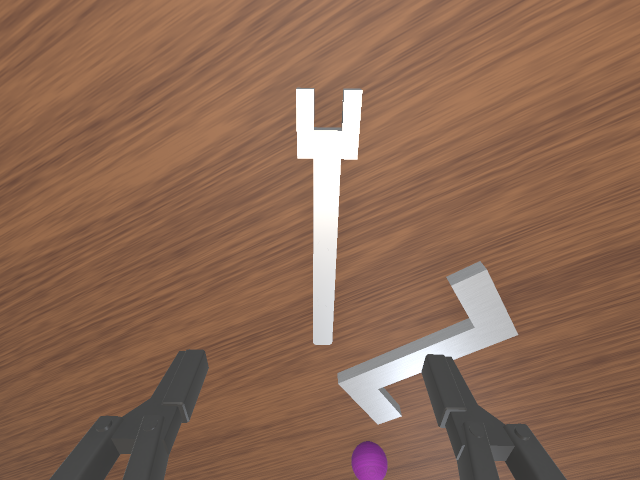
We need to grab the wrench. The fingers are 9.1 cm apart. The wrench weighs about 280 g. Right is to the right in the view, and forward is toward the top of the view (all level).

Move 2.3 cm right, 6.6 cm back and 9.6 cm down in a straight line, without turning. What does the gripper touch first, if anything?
Nothing
